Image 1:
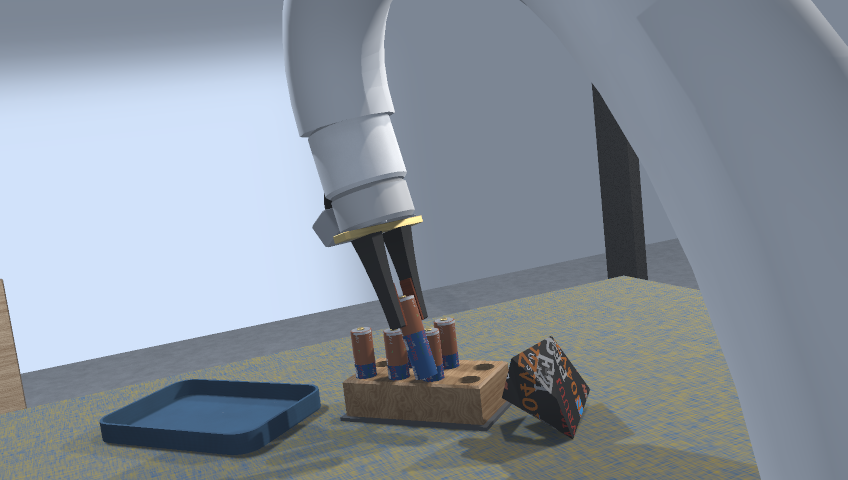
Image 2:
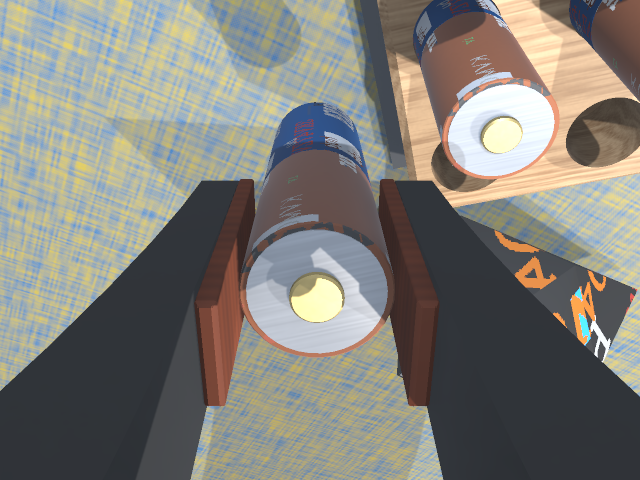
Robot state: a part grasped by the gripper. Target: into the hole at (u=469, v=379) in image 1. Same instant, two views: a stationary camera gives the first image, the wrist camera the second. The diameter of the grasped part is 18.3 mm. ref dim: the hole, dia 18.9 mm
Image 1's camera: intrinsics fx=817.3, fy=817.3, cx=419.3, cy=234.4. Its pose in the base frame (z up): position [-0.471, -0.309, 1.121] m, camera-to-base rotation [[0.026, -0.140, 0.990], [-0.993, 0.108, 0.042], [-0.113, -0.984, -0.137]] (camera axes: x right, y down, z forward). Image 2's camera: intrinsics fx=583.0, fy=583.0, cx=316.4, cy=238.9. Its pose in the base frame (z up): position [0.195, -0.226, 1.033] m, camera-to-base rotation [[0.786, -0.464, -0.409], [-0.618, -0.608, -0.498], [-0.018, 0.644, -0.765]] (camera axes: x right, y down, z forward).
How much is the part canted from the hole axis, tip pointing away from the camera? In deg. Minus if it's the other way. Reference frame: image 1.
-11
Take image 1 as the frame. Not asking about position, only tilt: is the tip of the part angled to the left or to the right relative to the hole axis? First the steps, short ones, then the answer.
Tip at (427, 376)
50 mm back along its center line: (408, 316)
If it were straight, that would be at (419, 315)
The difference has a component of 12.3 px to the left
At about 1.27 px/mm, that's 12.3 / 1.27 = 9.7 mm
Its rear end leans asin(9.7 / 50) = 11° that way, so its tip points to the right
So: Right
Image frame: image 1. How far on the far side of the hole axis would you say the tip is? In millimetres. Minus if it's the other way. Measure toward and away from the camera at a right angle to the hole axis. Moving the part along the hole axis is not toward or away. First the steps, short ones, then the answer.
Image 1: tip at (427, 376), hole at (469, 379)
Image 2: tip at (316, 144), hole at (469, 160)
Let g be the gap along the axis, d the offset away from image 1's camera, and s the offset to the right in image 1
s ≈ -33.3 mm
In image 1 it looks 5.5 mm out along the axis: 0.95 g + 0.31 d + 0.01 s = 5.5
In image 2 it looks -29.1 mm across the axis (right is positive): 0.97 d + 0.26 s = -29.1
Solving: g = 13.0 mm, d = -21.1 mm
So: -21.1
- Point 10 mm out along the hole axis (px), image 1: (467, 367)
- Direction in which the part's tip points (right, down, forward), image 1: [0.30, 0.95, -0.05]
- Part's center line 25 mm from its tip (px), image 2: (316, 181)
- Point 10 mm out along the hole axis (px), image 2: (477, 183)
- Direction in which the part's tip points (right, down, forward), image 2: [0.00, -0.42, 0.91]
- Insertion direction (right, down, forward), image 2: [0.02, -0.64, 0.76]
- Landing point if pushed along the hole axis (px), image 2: (317, 115)
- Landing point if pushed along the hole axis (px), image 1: (428, 392)
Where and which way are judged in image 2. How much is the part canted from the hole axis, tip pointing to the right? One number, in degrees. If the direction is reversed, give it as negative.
-4
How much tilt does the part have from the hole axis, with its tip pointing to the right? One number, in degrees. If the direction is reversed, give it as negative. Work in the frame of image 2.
-4
